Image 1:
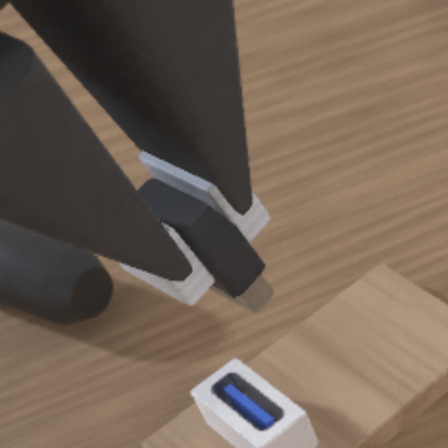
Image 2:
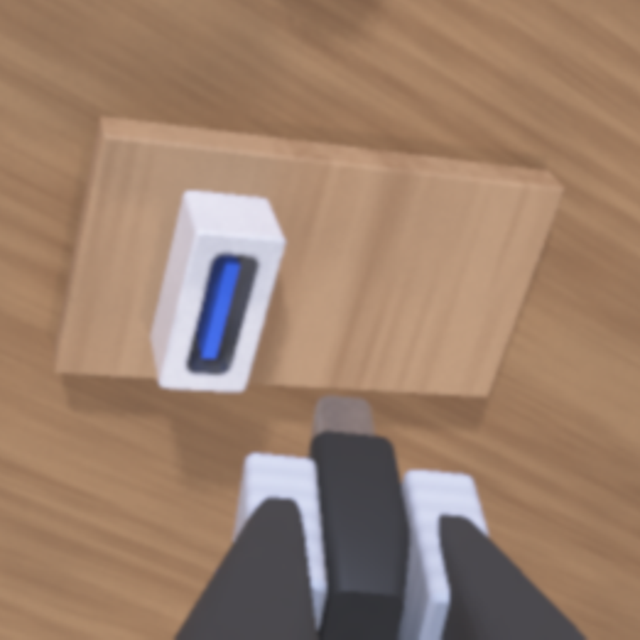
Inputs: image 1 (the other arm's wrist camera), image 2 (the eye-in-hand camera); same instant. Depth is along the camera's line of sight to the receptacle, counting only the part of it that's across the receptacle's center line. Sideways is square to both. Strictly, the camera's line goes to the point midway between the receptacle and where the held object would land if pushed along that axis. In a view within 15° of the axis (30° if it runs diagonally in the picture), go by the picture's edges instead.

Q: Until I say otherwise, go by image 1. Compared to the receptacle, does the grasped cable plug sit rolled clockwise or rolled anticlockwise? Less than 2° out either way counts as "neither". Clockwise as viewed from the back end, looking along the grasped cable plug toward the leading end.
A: anticlockwise
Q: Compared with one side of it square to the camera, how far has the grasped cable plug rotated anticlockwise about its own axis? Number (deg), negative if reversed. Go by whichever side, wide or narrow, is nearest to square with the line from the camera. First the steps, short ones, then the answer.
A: Across its leading end, its midline runs from (224, 298) to (245, 274)
Square to the camera, that would run from (222, 296) to (247, 276)
So it's rolled about 16° anticlockwise
=> 16
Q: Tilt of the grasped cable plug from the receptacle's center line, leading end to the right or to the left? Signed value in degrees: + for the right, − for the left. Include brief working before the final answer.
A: Leading end at (235, 286)
20 mm back along its center line: (183, 222)
If it were straight, that would be at (201, 209)
The difference has a component of 22.1 px to the left
At about 5.65 px/mm, that's 22.1 / 5.65 = 3.9 mm
Its back end leans asin(3.9 / 20) = 11° that way, so its leading end points to the right
=> 11
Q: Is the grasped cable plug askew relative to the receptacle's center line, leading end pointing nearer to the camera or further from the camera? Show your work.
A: Leading end at (235, 286)
20 mm back along its center line: (183, 222)
If it were straight, that would be at (201, 209)
The difference has a component of 4.1 px nearer to the camera
At about 3.35 px/mm, that's 4.1 / 3.35 = 1.2 mm
Its back end leans asin(1.2 / 20) = 3° that way, so its leading end points further from the camera
=> further
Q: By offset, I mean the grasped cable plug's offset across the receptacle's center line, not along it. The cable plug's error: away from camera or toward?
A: Away from the camera.
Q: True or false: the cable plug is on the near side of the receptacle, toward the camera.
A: False
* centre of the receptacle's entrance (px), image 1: (247, 401)
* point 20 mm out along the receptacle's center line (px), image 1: (216, 337)
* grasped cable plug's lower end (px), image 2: (332, 465)
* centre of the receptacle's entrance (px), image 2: (221, 315)
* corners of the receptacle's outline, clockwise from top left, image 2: (213, 252), (261, 256), (229, 375), (183, 372)
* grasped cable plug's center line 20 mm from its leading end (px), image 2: (348, 613)
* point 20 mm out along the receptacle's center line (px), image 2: (251, 417)
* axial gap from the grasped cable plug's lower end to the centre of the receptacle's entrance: 27.7 mm
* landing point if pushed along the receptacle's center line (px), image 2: (277, 317)
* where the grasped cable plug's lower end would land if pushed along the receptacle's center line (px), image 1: (275, 377)
